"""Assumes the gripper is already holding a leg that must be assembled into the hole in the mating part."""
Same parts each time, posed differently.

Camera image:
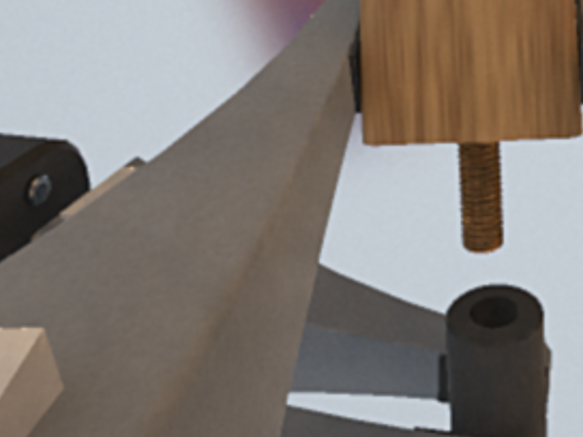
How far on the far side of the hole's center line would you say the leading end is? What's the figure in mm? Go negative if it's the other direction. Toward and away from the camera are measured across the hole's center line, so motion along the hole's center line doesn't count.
2
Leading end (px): (483, 243)
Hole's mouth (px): (494, 312)
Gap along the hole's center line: 9 mm

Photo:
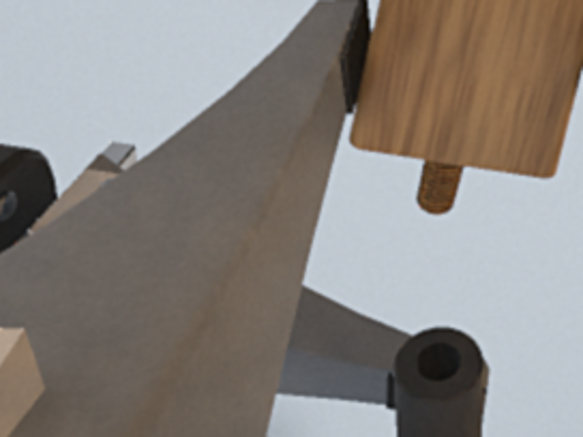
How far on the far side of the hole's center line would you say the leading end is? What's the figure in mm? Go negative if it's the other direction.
8
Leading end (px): (435, 201)
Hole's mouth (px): (438, 361)
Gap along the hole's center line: 25 mm

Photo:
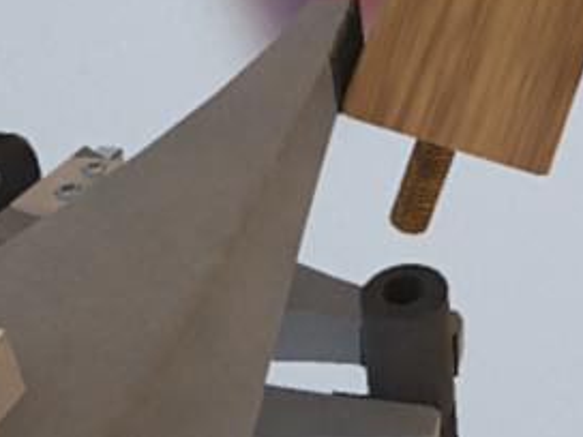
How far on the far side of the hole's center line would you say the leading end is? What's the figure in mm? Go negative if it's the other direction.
-7
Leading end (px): (408, 222)
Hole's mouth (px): (403, 289)
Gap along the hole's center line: 16 mm

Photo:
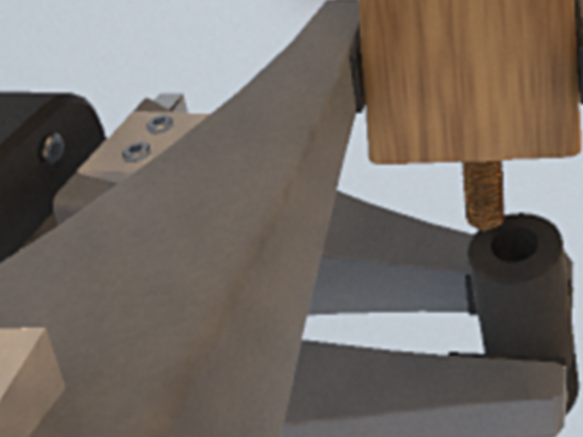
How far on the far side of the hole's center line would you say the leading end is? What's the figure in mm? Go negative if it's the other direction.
6
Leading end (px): (485, 217)
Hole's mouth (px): (515, 244)
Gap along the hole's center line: 1 mm

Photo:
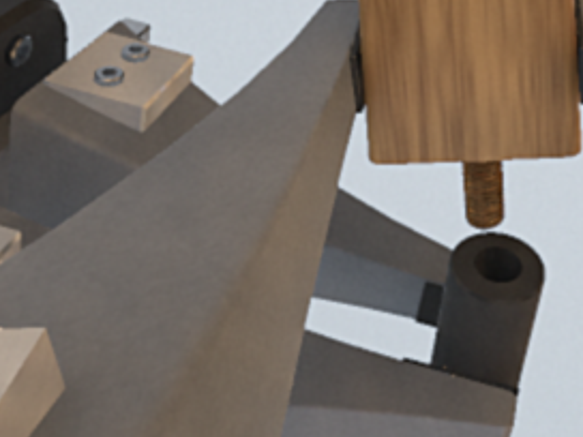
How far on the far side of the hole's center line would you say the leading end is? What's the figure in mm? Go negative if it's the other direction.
7
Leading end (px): (485, 217)
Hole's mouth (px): (498, 264)
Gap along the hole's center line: 2 mm

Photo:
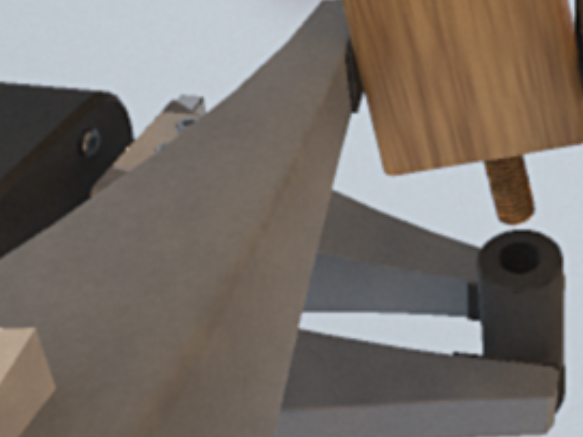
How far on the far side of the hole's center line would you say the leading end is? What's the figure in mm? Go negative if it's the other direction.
-4
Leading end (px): (516, 212)
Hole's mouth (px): (519, 257)
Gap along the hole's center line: 12 mm

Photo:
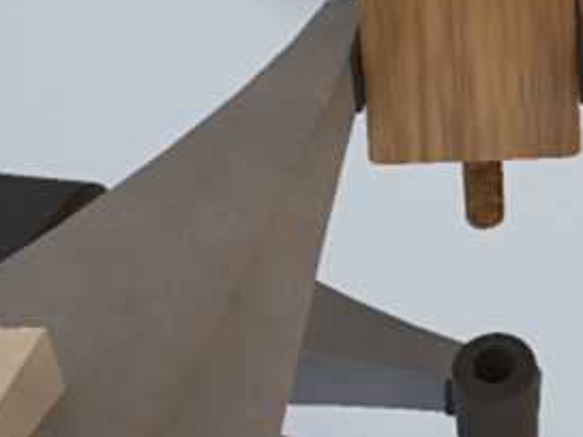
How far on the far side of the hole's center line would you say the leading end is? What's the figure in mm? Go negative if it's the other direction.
0
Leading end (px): (485, 217)
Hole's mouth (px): (494, 365)
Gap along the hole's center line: 30 mm

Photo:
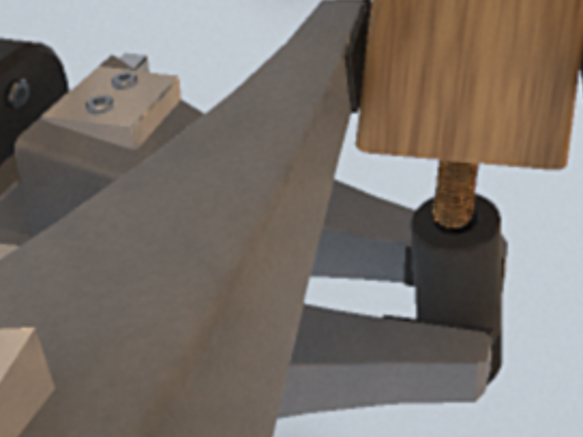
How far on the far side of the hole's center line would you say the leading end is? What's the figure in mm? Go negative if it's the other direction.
-2
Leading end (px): (452, 213)
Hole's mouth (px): (455, 218)
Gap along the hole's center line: 3 mm
